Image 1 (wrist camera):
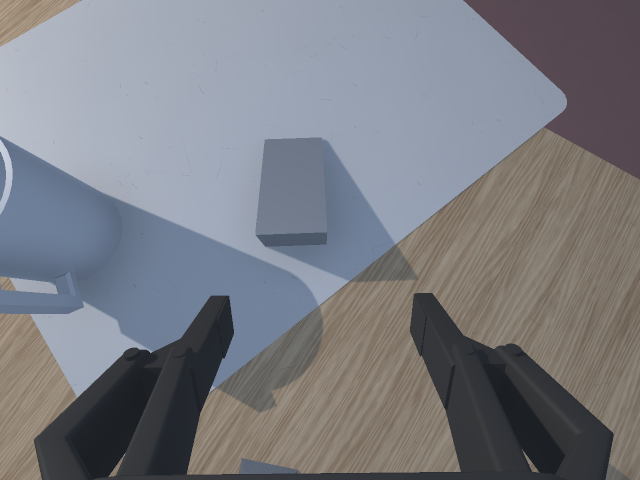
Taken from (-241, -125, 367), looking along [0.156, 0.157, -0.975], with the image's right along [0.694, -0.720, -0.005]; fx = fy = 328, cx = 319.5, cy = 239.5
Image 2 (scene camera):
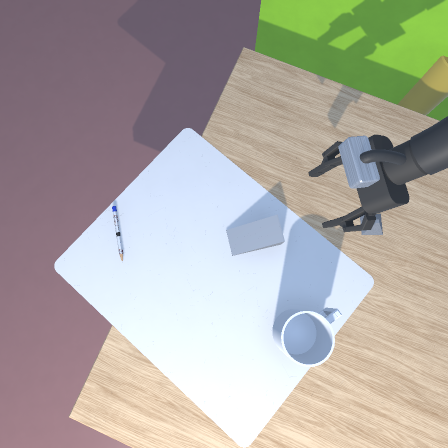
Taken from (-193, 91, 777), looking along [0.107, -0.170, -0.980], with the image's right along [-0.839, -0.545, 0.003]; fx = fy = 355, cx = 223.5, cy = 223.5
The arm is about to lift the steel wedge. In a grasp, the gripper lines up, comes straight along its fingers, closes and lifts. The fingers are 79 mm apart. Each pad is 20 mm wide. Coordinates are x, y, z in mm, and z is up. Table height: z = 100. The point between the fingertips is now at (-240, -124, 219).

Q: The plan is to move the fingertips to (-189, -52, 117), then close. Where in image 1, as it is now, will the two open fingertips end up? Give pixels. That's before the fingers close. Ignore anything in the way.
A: (251, 202) and (350, 201)

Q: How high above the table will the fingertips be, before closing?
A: 17 mm

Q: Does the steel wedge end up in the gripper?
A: Yes

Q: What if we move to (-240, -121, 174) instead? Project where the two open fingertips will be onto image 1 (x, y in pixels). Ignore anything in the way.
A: (249, 310) and (385, 308)

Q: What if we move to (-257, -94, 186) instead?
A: (188, 297) and (333, 295)

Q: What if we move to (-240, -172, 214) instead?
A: (309, 392) and (491, 390)

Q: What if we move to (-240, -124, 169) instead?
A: (254, 314) and (388, 313)
